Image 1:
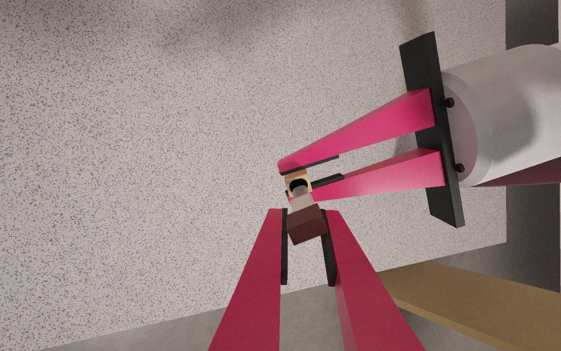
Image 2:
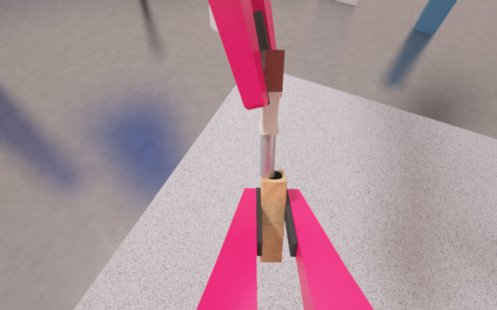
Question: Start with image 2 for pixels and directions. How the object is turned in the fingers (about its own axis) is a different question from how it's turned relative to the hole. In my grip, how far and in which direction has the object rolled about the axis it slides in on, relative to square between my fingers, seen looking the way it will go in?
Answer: 24.9° counterclockwise

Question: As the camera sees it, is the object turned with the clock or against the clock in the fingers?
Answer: against

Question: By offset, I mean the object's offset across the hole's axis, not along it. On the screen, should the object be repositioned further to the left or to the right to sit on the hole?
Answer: It should be repositioned further to the right.

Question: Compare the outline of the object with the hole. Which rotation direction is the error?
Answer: Counterclockwise

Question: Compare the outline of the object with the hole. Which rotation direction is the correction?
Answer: Clockwise

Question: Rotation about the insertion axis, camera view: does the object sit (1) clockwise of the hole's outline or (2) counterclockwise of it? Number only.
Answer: 2
